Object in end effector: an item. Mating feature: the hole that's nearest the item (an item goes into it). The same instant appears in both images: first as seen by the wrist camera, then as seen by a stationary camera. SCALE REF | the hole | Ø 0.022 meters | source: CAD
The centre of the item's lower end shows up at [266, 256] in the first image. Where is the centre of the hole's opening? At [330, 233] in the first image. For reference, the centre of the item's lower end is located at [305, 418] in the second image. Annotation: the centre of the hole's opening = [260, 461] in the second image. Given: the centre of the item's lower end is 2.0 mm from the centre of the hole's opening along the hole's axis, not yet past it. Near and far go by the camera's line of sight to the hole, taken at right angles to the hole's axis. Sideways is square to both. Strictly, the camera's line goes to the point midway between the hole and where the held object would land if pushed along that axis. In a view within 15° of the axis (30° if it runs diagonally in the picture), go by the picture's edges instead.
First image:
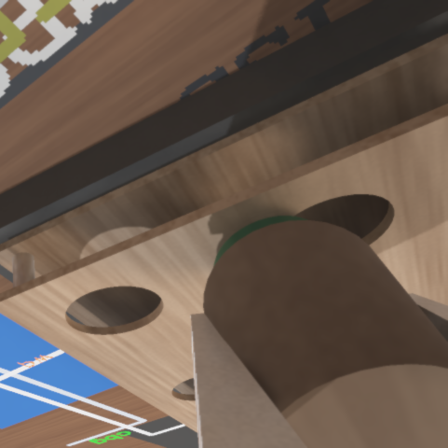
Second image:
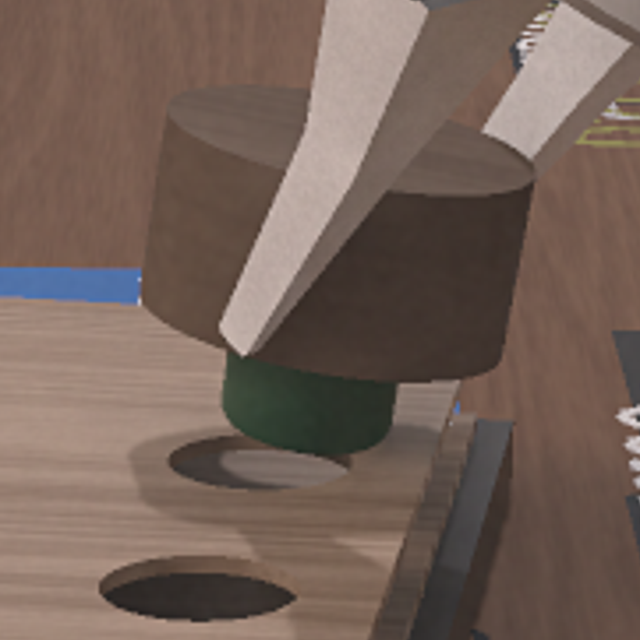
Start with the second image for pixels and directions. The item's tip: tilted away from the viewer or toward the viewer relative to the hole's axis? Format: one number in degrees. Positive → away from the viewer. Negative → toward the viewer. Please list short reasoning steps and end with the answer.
If it were straight, the item would be seen about 73° from end-on
It's seen about 65° from end-on
Its rear end leans 73 - 65 = 8° toward the viewer, so its tip points away from the viewer
Answer: 8

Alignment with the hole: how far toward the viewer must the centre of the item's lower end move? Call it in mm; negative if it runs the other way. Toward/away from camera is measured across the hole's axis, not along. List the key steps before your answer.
The second image: tip at [305, 418], hole at [260, 461]
The first image: tip at [266, 256], hole at [330, 233]
Let g be the gap along the axis, d the offset away from the second image's camera, and s the offset to the right in the second image
s ≈ 5.2 mm
In the second image it looks 5.3 mm out along the axis: 0.95 g + 0.31 d = 5.3
In the first image it looks -11.5 mm across the axis (right is positive): -1.0 d - 0.08 s = -11.5
Solving: g = 2.0 mm, d = 11.1 mm
Answer: 11.1

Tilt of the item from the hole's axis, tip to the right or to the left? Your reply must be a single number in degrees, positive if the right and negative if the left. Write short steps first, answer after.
Tip at [305, 418]
20 mm back along its center line: [330, 270]
If it were straight, that would be at [308, 261]
The difference has a component of 22.0 px to the right
At about 8.36 px/mm, that's 22.0 / 8.36 = 2.6 mm
Its rear end leans asin(2.6 / 20) = 7° that way, so its tip points to the left
Answer: -7

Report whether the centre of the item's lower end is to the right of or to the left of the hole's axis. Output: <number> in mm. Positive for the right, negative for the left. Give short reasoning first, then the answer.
Tip at [305, 418], hole at [260, 461]
Gap along the axis ≈ 2.0 mm
Pushed straight in, it lands at [304, 434]
Its miss has a component of 43.6 px to the right
Scale that way ≈ 8.34 px/mm
Offset = 43.6 / 8.34 = 5.2 mm
Answer: 5.2
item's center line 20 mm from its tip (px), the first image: [316, 343]
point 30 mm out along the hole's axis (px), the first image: [411, 390]
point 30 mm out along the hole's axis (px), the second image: [264, 219]
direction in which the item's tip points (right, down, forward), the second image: [-0.19, 0.90, 0.39]
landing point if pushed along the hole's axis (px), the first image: [262, 247]
